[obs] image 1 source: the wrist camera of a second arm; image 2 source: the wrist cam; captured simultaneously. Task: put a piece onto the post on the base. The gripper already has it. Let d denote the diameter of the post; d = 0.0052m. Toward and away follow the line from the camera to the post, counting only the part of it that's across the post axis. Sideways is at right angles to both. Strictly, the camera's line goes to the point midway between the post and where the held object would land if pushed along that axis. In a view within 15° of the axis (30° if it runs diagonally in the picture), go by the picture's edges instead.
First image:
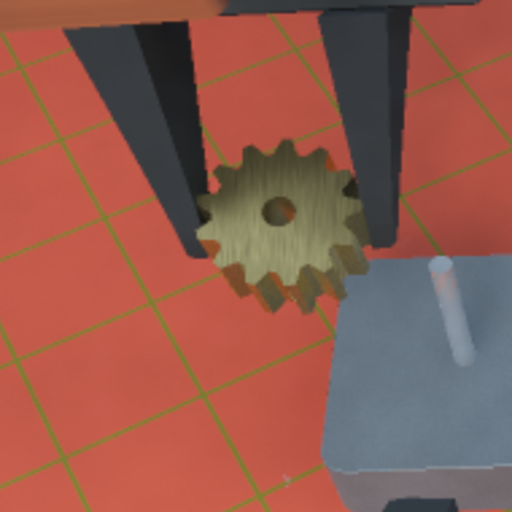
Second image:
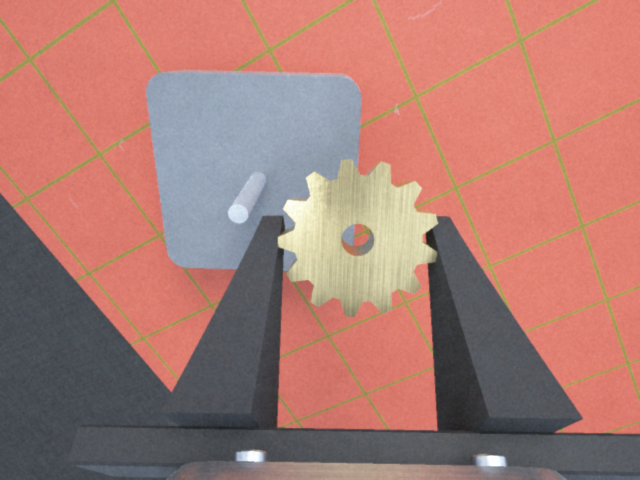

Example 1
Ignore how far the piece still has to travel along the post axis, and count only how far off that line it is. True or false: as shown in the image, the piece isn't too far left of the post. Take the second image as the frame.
True
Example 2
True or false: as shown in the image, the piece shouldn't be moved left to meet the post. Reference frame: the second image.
False
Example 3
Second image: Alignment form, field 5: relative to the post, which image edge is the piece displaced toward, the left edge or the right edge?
Right edge
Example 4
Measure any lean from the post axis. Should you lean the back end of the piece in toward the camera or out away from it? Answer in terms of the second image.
away
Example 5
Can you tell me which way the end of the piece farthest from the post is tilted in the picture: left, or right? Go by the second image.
Left
